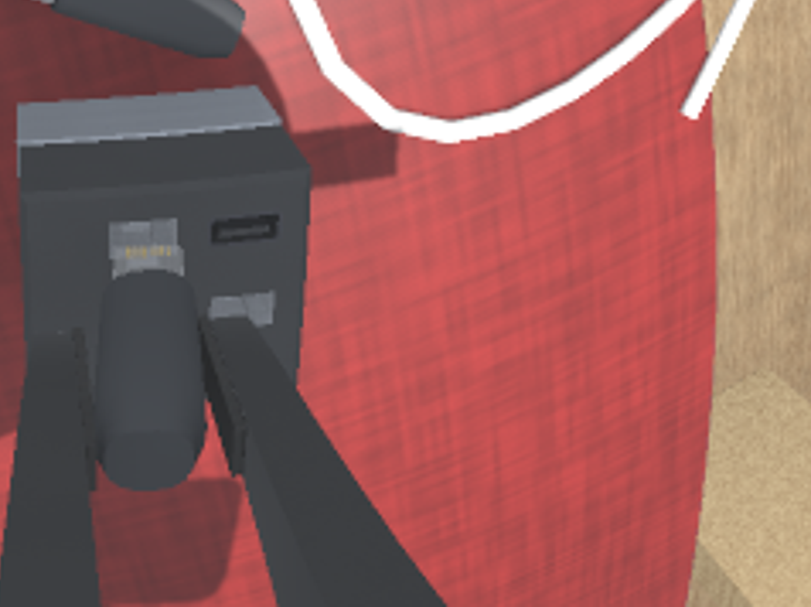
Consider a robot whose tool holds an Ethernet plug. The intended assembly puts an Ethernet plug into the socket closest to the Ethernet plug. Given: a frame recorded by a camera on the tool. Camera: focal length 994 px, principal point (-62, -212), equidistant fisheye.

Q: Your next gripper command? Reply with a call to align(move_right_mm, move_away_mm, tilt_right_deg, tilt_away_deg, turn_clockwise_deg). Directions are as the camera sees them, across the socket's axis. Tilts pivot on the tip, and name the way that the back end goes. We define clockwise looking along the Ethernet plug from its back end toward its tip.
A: align(0.2, -0.7, 6, 1, 0)

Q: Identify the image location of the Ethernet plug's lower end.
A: (147, 262)

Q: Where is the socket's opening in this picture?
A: (143, 239)

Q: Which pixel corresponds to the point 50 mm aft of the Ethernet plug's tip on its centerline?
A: (148, 435)

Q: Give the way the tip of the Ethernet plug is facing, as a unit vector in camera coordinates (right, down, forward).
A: [0.18, -0.03, 0.98]

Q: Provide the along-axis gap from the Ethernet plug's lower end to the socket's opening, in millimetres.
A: 7.9 mm

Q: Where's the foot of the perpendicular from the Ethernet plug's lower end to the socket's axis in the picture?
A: (148, 258)

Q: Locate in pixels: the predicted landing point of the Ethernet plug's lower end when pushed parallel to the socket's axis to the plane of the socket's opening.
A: (142, 242)
